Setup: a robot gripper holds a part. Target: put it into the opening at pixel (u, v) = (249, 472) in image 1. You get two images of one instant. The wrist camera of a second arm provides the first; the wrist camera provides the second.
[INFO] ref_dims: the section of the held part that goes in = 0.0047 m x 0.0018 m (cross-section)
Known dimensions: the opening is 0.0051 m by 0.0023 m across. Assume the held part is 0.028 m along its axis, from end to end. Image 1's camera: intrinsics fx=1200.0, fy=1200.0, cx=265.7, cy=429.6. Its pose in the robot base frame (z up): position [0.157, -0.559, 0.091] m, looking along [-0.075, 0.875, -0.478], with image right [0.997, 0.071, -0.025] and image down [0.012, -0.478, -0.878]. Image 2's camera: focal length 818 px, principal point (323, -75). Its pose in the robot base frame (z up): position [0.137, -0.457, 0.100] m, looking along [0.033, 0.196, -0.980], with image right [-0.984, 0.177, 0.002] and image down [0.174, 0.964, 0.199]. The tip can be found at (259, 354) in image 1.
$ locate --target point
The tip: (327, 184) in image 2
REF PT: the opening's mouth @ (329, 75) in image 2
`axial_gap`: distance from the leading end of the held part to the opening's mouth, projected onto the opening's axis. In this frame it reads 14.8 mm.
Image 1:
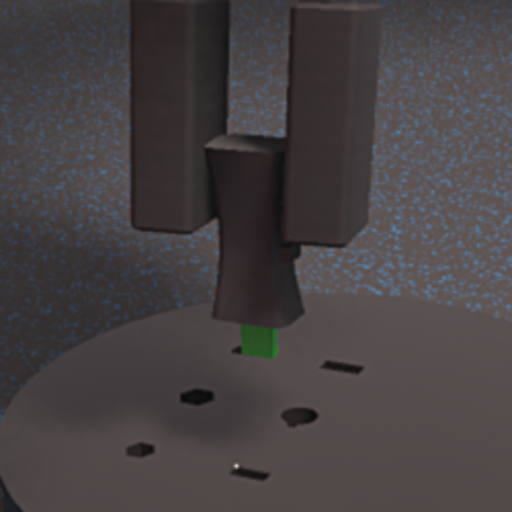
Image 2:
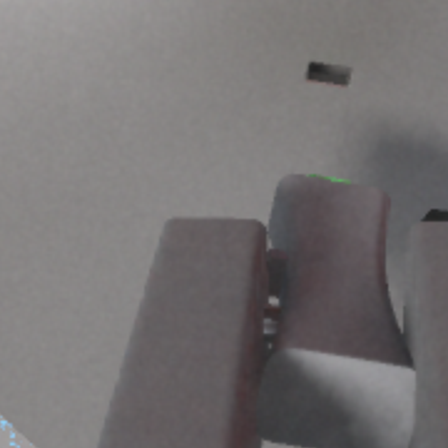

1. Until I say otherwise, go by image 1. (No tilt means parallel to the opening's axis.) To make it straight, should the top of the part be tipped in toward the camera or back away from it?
It should be tipped 2 degrees in toward the camera.
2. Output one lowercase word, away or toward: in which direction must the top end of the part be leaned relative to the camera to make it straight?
toward
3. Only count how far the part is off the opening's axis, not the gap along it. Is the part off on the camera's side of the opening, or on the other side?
the other side
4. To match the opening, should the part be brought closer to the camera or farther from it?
Closer
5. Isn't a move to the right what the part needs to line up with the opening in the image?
No
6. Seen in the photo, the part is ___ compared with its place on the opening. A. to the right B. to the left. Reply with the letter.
A
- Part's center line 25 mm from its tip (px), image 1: (252, 167)
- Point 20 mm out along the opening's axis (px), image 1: (244, 336)
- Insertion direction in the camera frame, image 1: [0.02, 0.88, 0.48]
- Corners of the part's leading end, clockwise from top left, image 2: (307, 172), (351, 181), (348, 196), (303, 188)
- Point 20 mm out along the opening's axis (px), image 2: (331, 155)
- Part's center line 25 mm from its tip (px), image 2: (336, 371)
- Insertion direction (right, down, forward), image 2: [0.00, -0.20, 0.98]
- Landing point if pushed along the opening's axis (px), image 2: (326, 121)
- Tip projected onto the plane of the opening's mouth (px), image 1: (262, 451)
